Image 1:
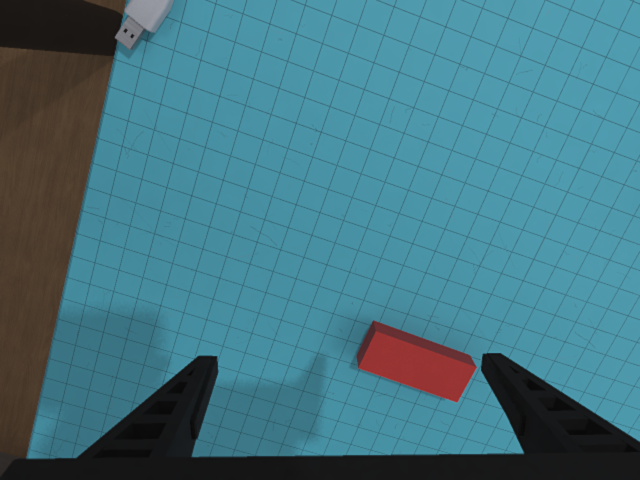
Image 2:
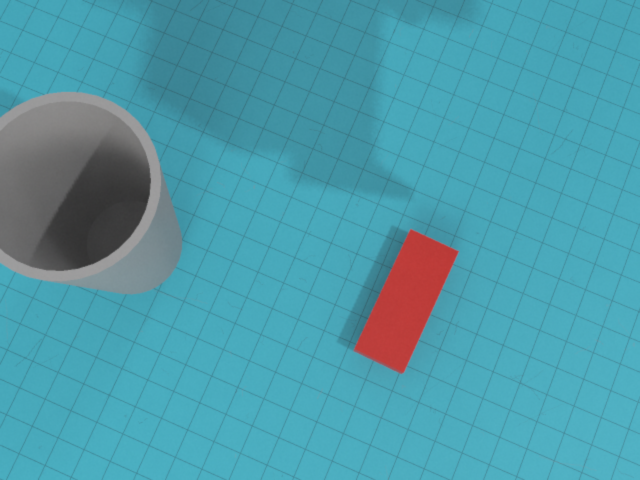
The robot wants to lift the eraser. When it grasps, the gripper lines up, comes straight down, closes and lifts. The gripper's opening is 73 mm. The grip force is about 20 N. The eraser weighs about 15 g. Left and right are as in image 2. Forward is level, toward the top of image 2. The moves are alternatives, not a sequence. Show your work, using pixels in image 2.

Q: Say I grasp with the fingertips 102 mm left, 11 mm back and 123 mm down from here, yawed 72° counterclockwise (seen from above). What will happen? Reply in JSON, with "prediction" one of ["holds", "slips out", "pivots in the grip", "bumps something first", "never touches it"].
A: Open fingertips: [278, 205] and [428, 263]
Their height above the table: 11 mm
Way in: a finger hits the eraser at [433, 259].
Answer: {"prediction": "bumps something first"}

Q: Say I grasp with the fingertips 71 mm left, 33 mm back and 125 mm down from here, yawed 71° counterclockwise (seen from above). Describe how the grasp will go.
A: Open fingertips: [348, 251] and [499, 314]
Their height above the table: 9 mm
Way in: clear.
The fingers overlap it by 4 mm from their tips.
Width at the pads: 23 mm
Once gripped, the pads press on it about 5° from head-on.
Weight: about 15 g
Center of mass: [405, 301], 11 mm horizontally from the middle of where it's gripped
The pads can hold that.
Answer: It's held firmly, and lifts cleanly.

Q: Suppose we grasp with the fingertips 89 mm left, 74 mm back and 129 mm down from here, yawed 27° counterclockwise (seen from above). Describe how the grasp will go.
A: Open fingertips: [350, 301] and [417, 453]
Their height above the table: 4 mm
Way in: clear.
The fingers overlap it by 9 mm from their tips.
They meet a corner or a slope.
That's too steep for friction to hold.
Answer: It slips out as the fingers close.

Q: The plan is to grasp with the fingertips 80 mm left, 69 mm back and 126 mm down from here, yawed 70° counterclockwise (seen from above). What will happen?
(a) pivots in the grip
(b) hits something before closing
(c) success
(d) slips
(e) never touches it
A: Open fingertips: [329, 330] and [481, 398]
Their height above the table: 8 mm
Way in: clear.
The fingers overlap it by 5 mm from their tips.
Width at the pads: 23 mm
Once gripped, the pads press on it about 5° from head-on.
Weight: about 15 g
Center of mass: [405, 301], 26 mm horizontally from the middle of where it's gripped
The pads can hold that.
Answer: c

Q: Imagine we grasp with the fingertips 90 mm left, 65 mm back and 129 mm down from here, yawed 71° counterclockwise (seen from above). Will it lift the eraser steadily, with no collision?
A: Open fingertips: [306, 323] and [456, 388]
Their height above the table: 5 mm
Way in: clear.
The fingers overlap it by 8 mm from their tips.
Width at the pads: 23 mm
Once gripped, the pads press on it head-on.
Weight: about 15 g
Center of mass: [405, 301], 27 mm horizontally from the middle of where it's gripped
The pads can hold that.
Answer: Yes
